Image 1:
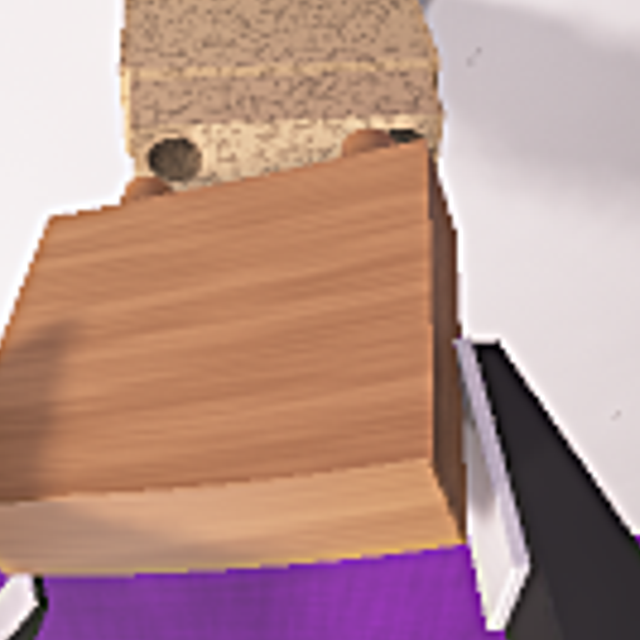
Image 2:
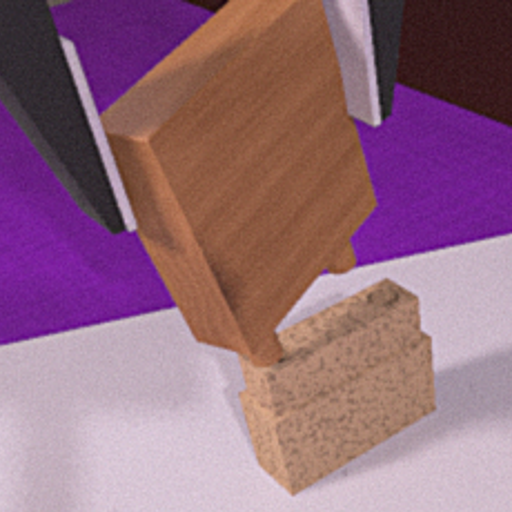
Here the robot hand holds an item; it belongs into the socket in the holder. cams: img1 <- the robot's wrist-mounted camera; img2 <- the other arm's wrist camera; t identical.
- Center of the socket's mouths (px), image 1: (287, 155)
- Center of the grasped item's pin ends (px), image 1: (256, 172)
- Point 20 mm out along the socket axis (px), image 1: (300, 236)
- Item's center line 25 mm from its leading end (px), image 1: (237, 282)
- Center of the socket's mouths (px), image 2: (330, 324)
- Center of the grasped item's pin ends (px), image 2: (306, 309)
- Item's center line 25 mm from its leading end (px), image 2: (274, 229)
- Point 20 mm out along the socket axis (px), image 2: (319, 257)
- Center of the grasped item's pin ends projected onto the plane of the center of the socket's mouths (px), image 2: (309, 330)
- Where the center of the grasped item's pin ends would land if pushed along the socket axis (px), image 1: (254, 147)
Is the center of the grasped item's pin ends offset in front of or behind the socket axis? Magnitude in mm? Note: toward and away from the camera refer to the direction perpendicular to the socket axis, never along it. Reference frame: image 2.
1.2 mm in front
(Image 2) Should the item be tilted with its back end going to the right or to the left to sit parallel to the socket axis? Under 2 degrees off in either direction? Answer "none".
Right
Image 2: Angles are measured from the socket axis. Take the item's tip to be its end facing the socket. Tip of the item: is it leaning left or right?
Right.
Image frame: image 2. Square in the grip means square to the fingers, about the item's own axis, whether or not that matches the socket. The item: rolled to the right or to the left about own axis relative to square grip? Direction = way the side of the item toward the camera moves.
Right
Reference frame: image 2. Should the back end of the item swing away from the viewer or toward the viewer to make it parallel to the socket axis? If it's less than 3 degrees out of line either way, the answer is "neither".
Away
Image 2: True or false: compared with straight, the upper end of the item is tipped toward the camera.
True
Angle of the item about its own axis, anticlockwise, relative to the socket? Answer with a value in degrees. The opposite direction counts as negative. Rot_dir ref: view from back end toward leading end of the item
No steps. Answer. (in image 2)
20
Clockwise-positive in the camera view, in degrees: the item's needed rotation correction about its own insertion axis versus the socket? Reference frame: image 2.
20°
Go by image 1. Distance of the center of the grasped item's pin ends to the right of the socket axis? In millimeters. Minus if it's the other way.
-5.3
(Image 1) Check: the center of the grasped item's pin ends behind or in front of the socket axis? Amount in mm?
2.5 mm in front
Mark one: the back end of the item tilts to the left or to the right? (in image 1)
left
